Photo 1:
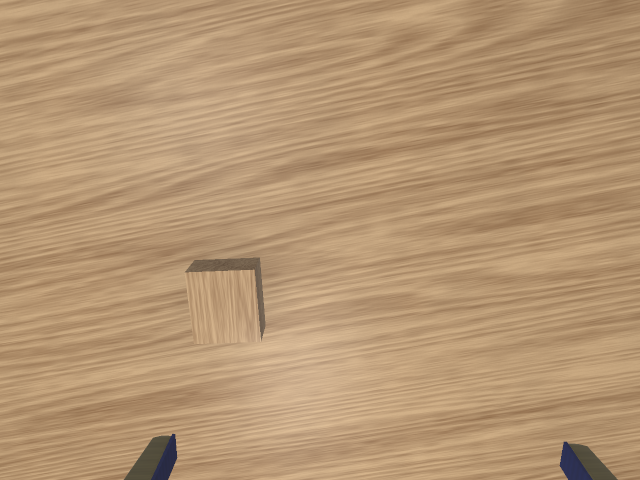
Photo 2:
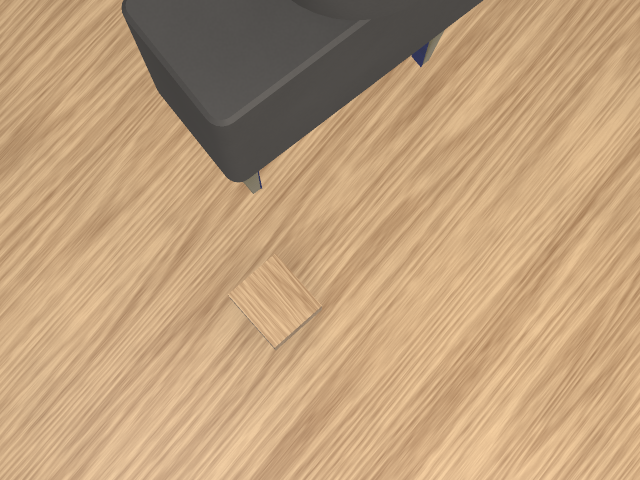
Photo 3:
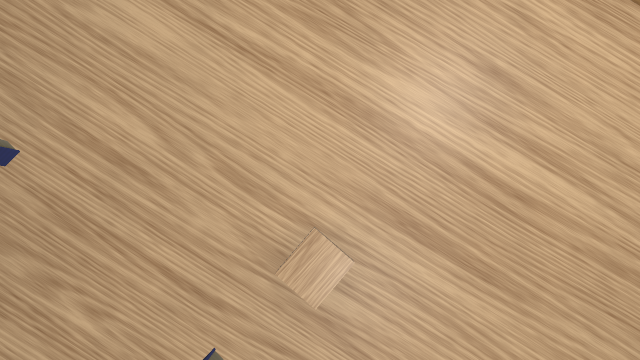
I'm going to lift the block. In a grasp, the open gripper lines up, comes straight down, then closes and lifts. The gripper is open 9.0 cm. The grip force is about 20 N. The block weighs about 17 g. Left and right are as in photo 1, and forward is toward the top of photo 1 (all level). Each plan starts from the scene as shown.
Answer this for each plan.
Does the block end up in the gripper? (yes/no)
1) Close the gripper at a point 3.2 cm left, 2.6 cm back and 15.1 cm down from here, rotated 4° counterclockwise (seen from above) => no
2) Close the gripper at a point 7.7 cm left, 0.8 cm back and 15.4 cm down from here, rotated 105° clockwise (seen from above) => no
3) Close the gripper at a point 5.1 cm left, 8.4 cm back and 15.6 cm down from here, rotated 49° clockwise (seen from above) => no
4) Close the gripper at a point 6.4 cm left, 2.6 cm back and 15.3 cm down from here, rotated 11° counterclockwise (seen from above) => yes
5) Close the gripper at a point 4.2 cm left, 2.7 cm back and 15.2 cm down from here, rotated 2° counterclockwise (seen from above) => yes
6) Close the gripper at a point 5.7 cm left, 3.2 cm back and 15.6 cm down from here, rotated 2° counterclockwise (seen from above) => yes
